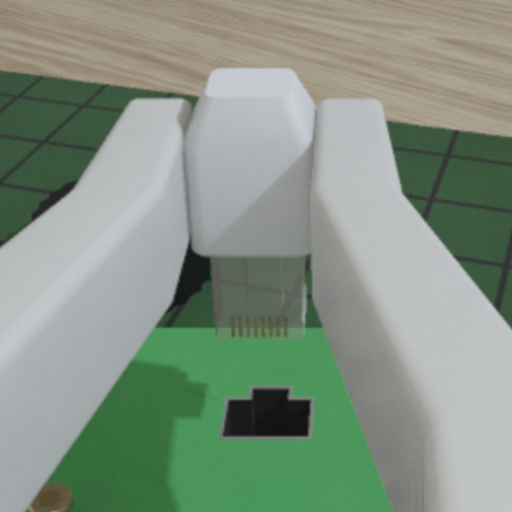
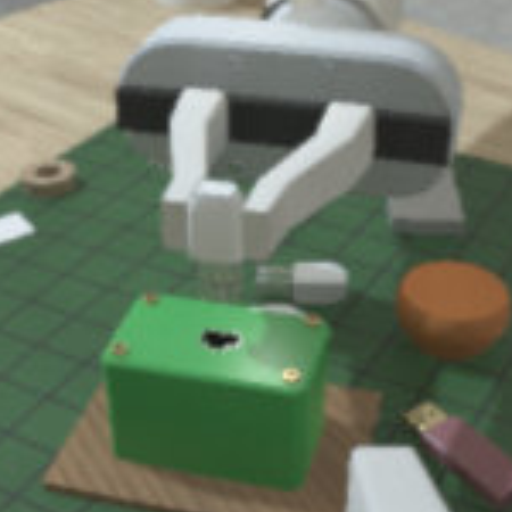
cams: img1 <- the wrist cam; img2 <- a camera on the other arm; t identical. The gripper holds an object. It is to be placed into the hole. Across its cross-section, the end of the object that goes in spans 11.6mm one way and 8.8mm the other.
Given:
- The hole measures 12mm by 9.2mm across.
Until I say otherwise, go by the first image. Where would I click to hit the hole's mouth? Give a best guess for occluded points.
(267, 418)
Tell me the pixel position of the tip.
(262, 323)
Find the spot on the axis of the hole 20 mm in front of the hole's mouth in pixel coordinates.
(262, 304)
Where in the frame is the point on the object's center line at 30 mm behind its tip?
(252, 131)
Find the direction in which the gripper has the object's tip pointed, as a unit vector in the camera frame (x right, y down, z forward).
[0.00, 0.92, 0.39]
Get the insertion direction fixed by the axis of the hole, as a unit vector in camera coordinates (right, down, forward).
[0.00, 0.92, 0.39]
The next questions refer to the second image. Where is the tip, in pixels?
(219, 294)
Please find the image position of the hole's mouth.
(220, 338)
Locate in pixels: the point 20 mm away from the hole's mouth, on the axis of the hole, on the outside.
(219, 285)
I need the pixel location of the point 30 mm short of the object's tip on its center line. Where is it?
(217, 208)
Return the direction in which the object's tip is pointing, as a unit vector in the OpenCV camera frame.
[0.03, 0.80, 0.59]
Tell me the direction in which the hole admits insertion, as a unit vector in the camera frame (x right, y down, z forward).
[0.03, 0.80, 0.59]
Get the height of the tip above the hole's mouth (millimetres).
16.8 mm
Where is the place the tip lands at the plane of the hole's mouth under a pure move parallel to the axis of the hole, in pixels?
(220, 338)
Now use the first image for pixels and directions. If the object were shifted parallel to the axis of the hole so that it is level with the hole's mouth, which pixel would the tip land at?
(266, 417)
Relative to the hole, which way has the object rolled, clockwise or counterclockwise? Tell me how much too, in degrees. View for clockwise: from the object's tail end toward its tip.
0°
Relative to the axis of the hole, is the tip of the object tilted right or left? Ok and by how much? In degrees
0°
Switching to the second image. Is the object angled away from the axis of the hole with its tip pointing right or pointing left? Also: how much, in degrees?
0°
